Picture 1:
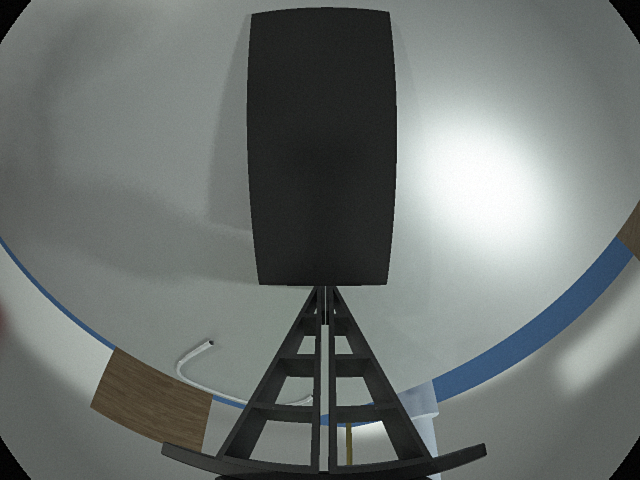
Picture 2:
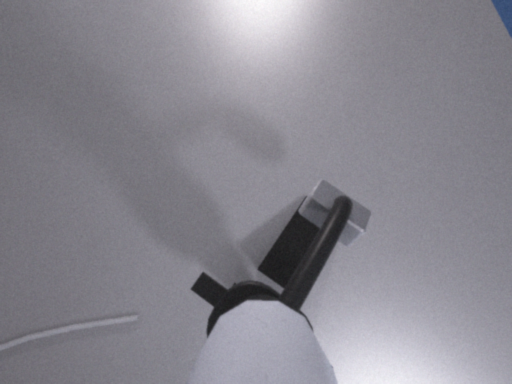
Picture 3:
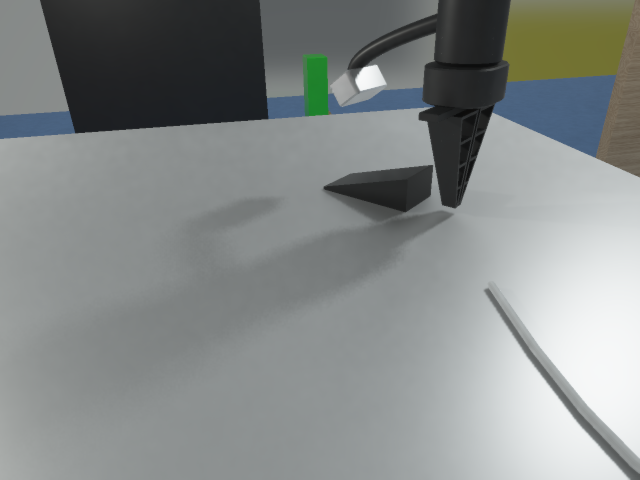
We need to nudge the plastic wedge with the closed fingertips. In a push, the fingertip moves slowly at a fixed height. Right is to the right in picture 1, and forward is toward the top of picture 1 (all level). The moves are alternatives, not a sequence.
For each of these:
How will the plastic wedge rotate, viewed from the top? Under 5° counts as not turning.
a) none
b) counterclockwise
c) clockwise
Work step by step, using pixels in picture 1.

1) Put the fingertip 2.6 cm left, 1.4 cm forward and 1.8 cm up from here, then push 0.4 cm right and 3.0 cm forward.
Center of mass: [322, 173]
Path: [266, 301] to [265, 247]
Looking along the push, its line passes 1.7 cm left of the center of mass.
Pushing on the left turns it clockwise.
Answer: c

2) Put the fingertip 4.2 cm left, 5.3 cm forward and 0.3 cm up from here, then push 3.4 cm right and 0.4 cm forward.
Center of mass: [322, 173]
Path: [224, 207] to [308, 197]
Looking along the push, its line passes 0.9 cm right of the center of mass.
Pushing on the right turns it counterclockwise.
Answer: b

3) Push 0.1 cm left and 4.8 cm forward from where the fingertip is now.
Center of mass: [322, 173]
Path: [325, 293] to [325, 214]
Looking along the push, its line passes 0.1 cm right of the center of mass.
That leaves almost no lever to turn it.
Answer: a

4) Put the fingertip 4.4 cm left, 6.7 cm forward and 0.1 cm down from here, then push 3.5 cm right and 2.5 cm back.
Center of mass: [322, 173]
Path: [215, 173] to [304, 225]
Looking along the push, its line passes 2.5 cm right of the center of mass.
Pushing on the right turns it counterclockwise.
Answer: b

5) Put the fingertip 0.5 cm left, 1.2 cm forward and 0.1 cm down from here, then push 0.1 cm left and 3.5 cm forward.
Center of mass: [322, 173]
Path: [314, 275] to [312, 214]
Looking along the push, its line passes 0.4 cm left of the center of mass.
That leaves almost no lever to turn it.
Answer: a
